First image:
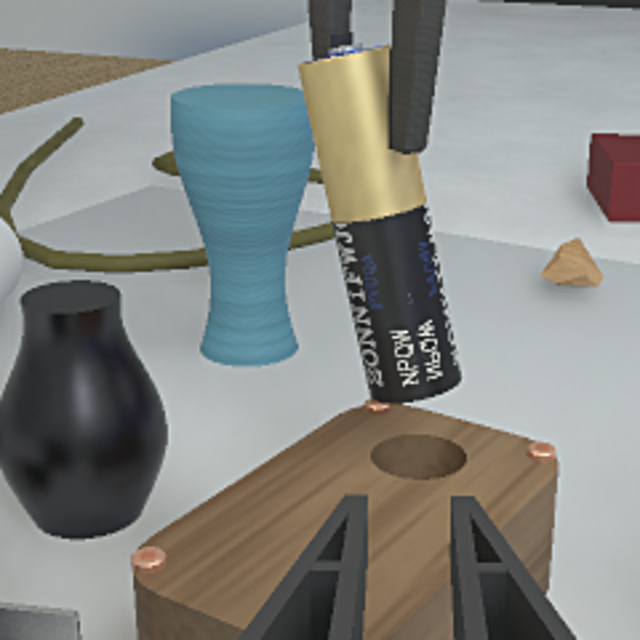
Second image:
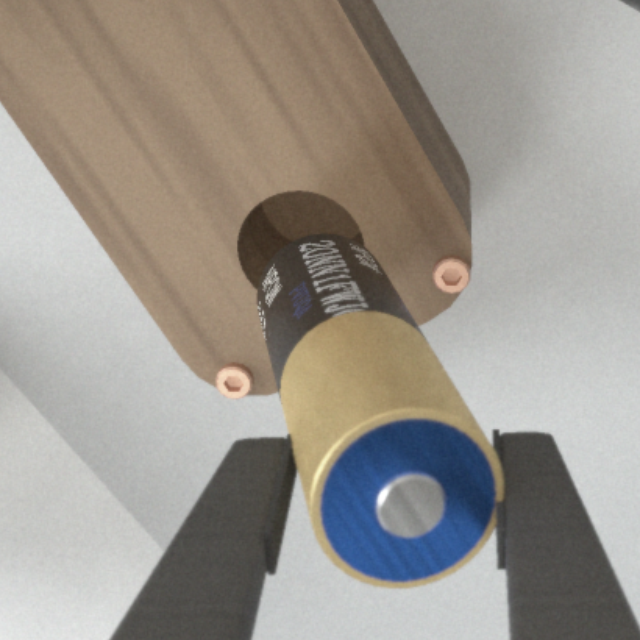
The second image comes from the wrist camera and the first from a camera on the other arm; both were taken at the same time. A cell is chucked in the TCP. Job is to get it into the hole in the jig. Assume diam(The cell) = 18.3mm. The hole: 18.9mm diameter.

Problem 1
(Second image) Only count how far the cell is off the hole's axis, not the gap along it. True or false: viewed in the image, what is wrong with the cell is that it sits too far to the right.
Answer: True
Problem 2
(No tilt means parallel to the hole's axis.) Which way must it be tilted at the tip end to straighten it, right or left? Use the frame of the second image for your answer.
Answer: right
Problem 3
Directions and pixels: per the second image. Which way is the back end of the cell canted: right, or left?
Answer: It's canted right.
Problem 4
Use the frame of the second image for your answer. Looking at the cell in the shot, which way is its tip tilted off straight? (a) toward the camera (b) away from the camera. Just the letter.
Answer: b
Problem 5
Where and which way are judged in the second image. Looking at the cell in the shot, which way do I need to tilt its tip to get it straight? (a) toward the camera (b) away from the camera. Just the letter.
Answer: a
